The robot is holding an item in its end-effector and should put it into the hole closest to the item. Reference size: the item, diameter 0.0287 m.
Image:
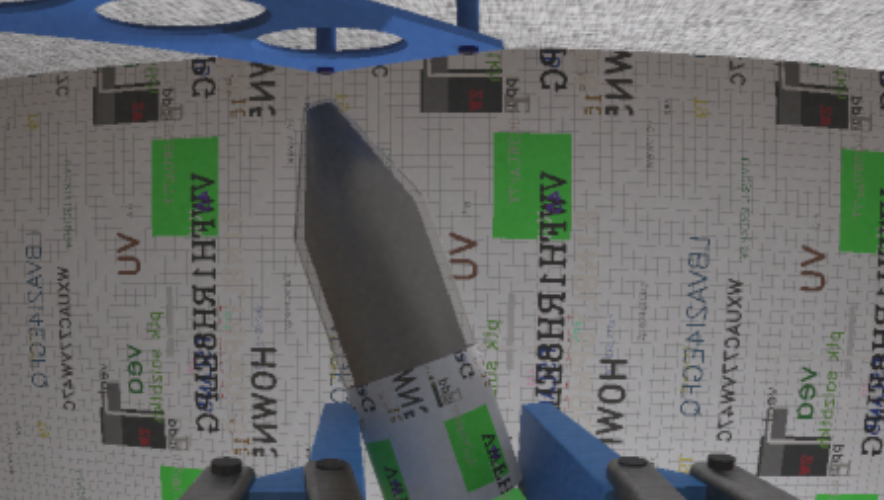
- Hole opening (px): (329, 44)
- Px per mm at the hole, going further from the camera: 0.9
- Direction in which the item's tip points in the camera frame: [-0.33, -0.94, 0.02]
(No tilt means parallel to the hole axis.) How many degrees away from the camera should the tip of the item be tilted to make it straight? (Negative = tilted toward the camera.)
-10.2°
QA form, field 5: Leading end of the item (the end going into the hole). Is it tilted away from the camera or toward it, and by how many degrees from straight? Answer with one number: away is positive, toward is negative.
10.2°
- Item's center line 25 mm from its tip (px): (357, 214)
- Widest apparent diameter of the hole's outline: 148 px
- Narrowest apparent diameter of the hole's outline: 29 px
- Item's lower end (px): (318, 105)
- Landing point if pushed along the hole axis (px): (318, 45)
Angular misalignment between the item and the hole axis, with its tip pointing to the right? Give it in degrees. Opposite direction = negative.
-19.0
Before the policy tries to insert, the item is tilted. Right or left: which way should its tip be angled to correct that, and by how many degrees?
Right, 19.0 degrees
